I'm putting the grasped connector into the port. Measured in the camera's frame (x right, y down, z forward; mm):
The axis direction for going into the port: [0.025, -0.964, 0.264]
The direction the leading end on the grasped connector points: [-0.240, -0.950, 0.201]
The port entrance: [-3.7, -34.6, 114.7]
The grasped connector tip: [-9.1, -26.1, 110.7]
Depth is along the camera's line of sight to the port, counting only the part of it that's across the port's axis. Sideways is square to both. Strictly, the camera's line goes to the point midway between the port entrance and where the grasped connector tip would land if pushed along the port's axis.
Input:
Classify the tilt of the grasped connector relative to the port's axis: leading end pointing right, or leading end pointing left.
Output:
left
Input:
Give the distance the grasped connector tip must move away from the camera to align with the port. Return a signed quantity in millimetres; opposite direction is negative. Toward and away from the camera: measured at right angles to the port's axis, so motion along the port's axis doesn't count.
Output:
1.3
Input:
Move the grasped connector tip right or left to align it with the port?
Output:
right
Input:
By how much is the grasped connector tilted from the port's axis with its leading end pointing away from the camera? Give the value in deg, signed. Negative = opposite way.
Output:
-2
